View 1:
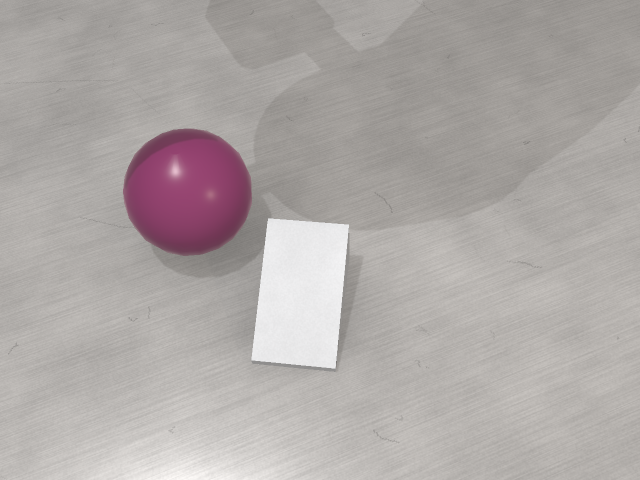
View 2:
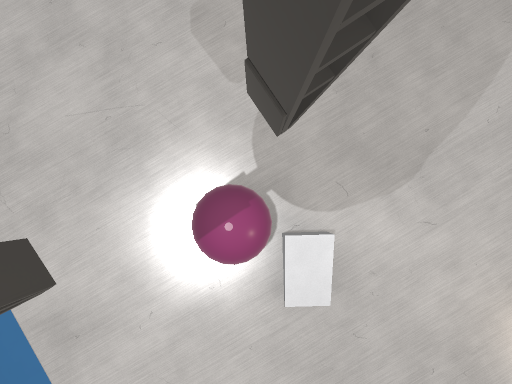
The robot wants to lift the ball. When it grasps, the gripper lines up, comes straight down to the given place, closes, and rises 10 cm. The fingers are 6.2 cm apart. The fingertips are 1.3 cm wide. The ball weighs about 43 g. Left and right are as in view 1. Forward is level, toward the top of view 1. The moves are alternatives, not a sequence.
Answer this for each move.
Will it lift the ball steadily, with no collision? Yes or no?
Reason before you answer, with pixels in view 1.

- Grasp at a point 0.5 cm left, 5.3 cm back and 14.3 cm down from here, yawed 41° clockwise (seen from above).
Open fingertips: (77, 250) and (227, 284)
Their height above the table: 2.5 cm
Way in: clear.
Between the pads: nothing. They close 0.5 cm to the side of it.
Answer: No

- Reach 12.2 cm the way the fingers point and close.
Open fingertips: (92, 151) and (240, 99)
Their height above the table: 4.7 cm
Way in: clear.
The fingers overlap it by 0.1 cm from their tips.
They meet a corner or a slope.
That's too steep for friction to hold.
Answer: No
